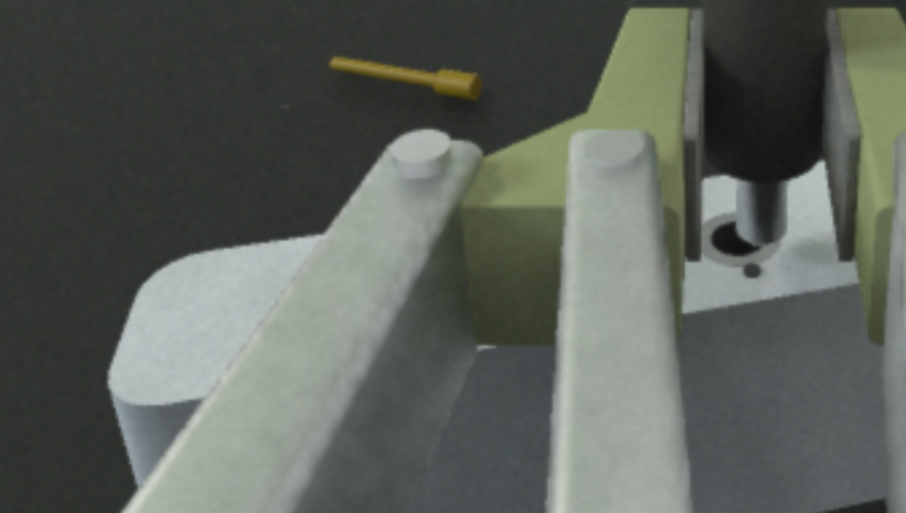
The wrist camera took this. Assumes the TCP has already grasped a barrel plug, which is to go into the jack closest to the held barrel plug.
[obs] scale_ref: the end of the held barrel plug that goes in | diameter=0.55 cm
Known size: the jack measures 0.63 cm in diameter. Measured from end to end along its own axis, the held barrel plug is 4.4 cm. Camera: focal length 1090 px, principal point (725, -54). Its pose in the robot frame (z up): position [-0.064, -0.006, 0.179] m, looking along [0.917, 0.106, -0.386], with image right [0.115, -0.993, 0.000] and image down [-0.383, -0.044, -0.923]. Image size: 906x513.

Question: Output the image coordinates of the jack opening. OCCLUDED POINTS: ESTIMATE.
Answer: (737, 238)
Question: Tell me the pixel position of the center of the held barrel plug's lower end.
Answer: (761, 234)
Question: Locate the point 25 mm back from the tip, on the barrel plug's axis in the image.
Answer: (764, 30)
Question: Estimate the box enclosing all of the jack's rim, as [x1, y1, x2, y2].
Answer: [710, 221, 765, 256]
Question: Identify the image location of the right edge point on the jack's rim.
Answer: (765, 239)
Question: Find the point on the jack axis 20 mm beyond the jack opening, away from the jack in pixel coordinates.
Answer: (738, 84)
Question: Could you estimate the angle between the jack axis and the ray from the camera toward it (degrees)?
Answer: 52°
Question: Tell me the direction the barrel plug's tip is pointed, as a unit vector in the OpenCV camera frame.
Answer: [0.00, 0.92, 0.39]
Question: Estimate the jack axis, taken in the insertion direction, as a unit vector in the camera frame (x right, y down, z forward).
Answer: [0.00, 0.92, 0.39]
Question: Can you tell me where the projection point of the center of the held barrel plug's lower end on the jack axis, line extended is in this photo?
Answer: (738, 215)
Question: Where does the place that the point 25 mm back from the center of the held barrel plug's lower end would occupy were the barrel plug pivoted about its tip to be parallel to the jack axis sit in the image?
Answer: (764, 30)
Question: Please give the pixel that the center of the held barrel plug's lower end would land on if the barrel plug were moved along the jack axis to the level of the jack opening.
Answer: (761, 258)
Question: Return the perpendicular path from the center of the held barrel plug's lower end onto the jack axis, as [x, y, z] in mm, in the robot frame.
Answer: [3.1, 2.9, 0.0]
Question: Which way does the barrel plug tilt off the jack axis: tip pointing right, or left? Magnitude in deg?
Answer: 0°
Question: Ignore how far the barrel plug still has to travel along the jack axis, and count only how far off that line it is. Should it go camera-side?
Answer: No.
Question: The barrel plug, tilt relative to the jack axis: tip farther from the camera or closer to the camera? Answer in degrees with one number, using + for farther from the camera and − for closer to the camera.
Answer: 0
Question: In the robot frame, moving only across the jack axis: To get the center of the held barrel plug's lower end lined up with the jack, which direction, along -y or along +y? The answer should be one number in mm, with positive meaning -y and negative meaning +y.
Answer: -2.9
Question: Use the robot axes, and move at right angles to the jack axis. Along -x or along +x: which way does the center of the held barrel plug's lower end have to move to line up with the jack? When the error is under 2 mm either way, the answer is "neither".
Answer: +x
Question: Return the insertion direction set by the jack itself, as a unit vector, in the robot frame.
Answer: [0.00, 0.00, -1.00]
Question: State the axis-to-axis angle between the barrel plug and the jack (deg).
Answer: 0°
